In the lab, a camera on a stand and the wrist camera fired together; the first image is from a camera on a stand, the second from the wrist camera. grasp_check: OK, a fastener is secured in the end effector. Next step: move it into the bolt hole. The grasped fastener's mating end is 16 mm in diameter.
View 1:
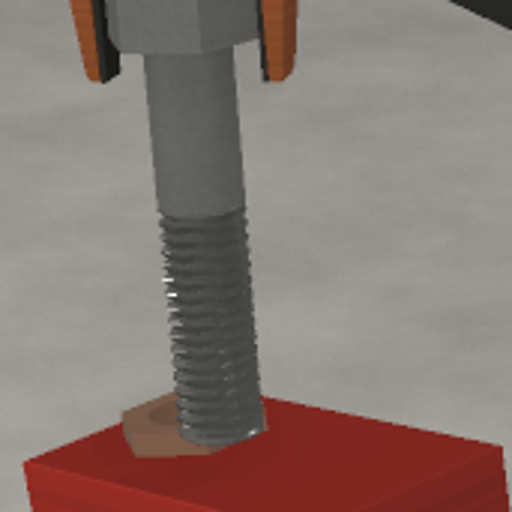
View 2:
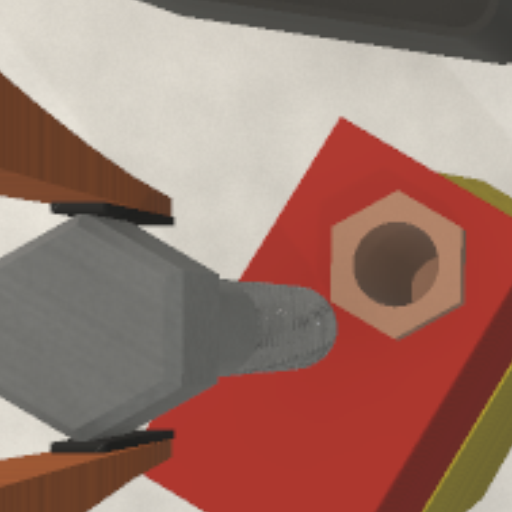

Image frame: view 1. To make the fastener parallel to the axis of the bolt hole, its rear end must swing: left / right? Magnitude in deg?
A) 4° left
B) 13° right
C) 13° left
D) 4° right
A
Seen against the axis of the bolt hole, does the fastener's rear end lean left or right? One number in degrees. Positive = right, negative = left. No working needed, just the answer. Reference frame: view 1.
4
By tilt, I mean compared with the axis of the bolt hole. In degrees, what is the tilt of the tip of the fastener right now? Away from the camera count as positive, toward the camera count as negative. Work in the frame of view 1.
+2°
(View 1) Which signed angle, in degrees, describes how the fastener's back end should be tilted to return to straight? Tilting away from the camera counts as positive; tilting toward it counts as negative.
+2°
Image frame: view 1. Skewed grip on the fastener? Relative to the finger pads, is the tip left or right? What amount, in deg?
0°
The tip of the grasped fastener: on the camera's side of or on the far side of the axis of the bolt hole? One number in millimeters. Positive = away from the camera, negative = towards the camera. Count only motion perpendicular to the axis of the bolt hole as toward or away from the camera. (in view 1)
-21.5
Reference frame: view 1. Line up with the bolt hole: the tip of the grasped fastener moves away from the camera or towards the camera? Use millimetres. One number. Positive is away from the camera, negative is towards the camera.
21.5
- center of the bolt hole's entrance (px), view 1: [191, 410]
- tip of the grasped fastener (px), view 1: [221, 431]
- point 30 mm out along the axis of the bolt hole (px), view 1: [166, 255]
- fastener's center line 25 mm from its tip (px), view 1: [209, 298]
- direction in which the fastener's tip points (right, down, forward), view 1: [0.08, 0.91, 0.41]
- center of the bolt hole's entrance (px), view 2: [396, 264]
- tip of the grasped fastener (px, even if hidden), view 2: [297, 327]
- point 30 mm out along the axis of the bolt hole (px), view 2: [354, 241]
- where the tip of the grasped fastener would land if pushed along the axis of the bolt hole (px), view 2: [300, 328]
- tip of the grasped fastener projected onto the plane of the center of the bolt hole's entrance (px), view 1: [223, 441]
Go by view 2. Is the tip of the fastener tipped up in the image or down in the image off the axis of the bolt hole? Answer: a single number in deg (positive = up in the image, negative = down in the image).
4
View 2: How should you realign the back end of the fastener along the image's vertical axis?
Tilt it up
